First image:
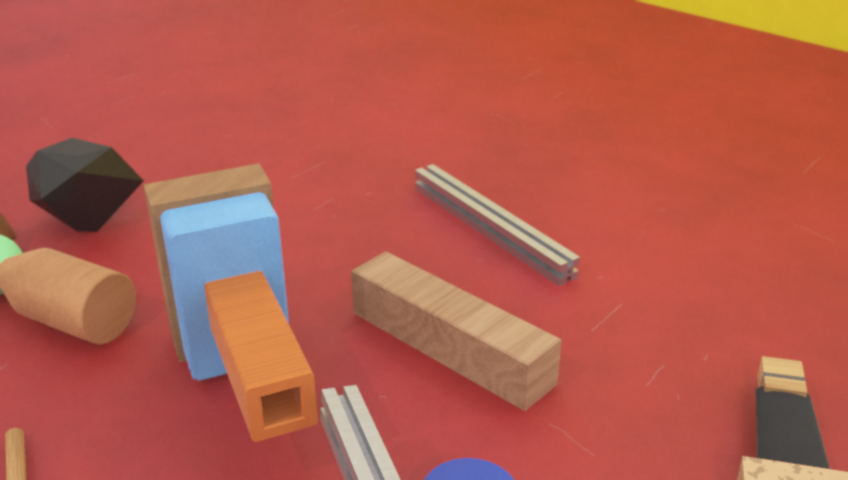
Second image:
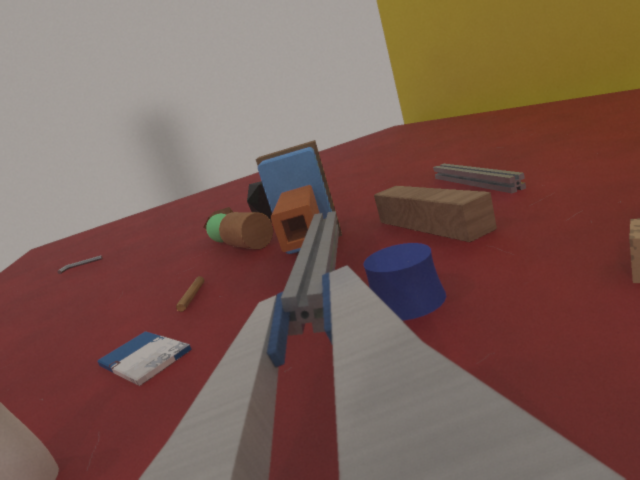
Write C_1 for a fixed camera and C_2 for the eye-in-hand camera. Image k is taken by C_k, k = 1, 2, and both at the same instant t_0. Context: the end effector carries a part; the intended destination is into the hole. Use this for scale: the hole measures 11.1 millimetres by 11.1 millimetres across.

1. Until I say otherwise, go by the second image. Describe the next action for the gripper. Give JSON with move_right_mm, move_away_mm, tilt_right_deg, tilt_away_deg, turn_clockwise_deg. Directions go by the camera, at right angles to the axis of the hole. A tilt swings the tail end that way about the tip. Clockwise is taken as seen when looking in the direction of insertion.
{"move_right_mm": -14.5, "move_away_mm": 4.6, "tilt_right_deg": 4, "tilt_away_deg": 2, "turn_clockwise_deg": -7}
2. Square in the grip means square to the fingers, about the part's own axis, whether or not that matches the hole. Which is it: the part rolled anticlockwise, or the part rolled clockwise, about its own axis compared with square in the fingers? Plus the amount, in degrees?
15 degrees clockwise
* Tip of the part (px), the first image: (338, 401)
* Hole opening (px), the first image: (282, 407)
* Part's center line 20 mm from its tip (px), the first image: (357, 446)
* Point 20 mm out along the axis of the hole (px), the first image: (303, 455)
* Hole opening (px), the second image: (295, 229)
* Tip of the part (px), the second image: (326, 223)
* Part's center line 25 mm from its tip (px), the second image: (323, 236)
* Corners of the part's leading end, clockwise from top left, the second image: (314, 214), (335, 211), (338, 231), (317, 234)
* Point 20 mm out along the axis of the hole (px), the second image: (293, 241)
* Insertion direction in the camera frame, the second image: [-0.01, -0.29, 0.96]
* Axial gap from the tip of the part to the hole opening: 3 mm
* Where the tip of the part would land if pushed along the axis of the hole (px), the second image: (326, 221)
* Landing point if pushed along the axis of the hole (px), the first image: (334, 395)
